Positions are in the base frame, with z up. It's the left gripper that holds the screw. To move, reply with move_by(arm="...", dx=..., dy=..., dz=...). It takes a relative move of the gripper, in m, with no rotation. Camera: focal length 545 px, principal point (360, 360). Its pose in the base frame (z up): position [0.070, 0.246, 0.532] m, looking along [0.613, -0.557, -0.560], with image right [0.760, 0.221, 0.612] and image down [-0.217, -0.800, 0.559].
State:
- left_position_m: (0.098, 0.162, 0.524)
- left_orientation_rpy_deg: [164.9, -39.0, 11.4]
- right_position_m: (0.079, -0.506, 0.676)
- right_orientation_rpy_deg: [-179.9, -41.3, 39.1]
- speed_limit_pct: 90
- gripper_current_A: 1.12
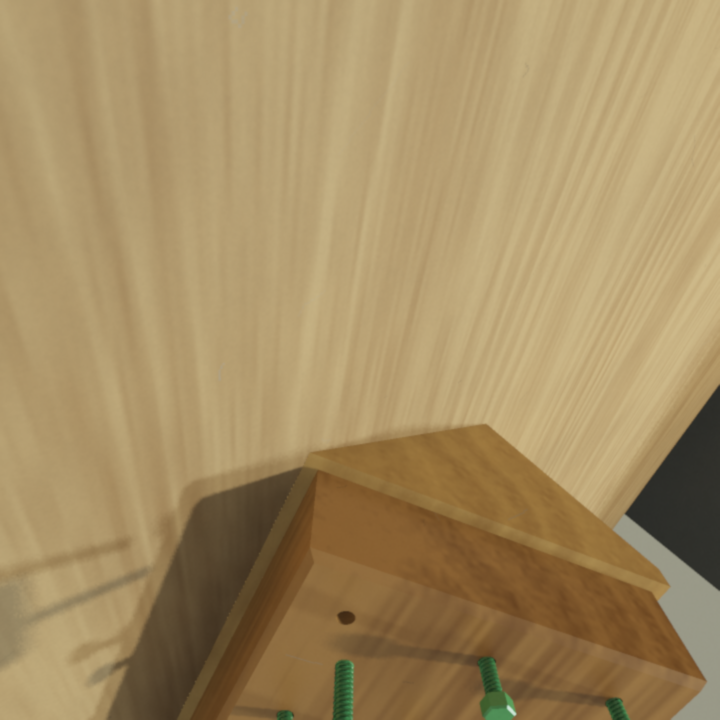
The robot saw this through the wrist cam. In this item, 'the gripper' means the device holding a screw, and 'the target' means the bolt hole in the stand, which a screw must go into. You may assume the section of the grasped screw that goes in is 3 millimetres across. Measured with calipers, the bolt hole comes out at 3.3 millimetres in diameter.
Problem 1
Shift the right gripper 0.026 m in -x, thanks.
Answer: move_by(arm="right", dx=-0.026, dy=0.000, dz=0.000)
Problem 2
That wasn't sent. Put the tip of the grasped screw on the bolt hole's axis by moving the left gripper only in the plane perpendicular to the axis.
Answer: move_by(arm="left", dx=0.000, dy=0.002, dz=0.000)
